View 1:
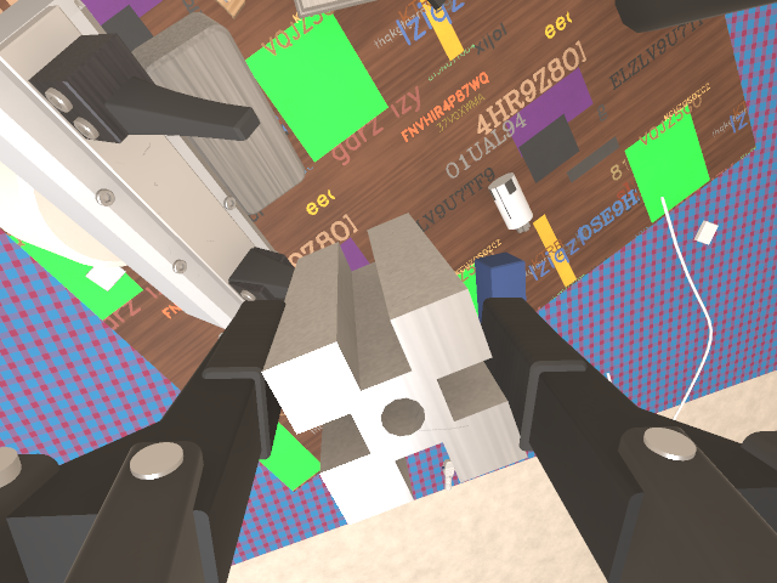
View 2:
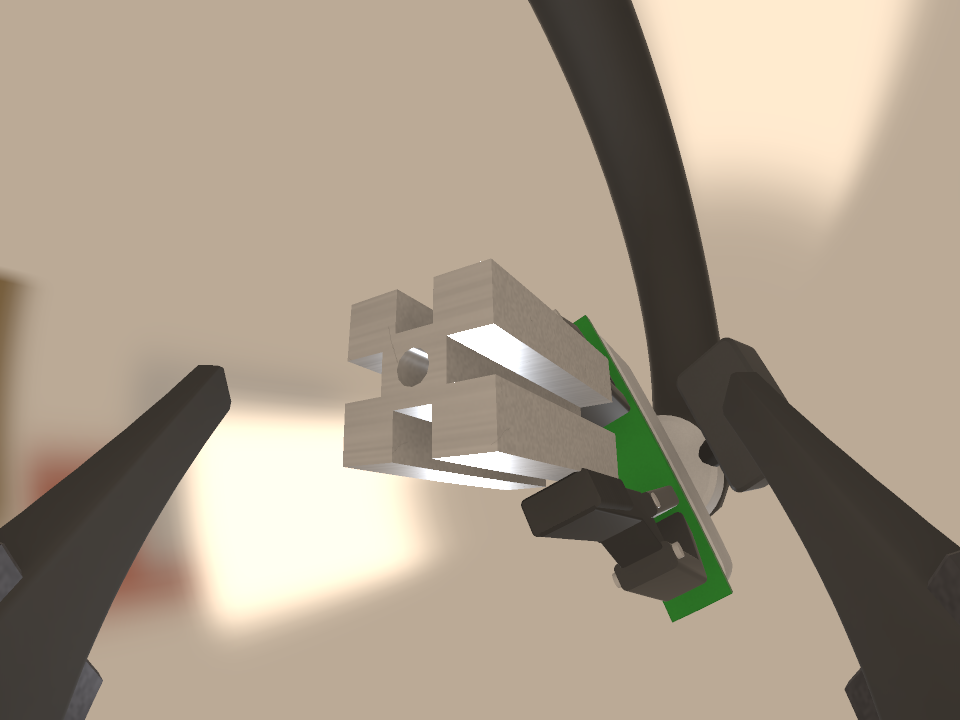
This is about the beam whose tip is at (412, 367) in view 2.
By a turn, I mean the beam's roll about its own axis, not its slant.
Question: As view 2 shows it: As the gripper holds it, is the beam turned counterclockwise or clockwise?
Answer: Clockwise
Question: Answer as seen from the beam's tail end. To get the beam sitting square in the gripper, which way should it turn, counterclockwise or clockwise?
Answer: Clockwise
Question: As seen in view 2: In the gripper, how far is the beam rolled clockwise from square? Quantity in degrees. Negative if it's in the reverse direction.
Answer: 22.7
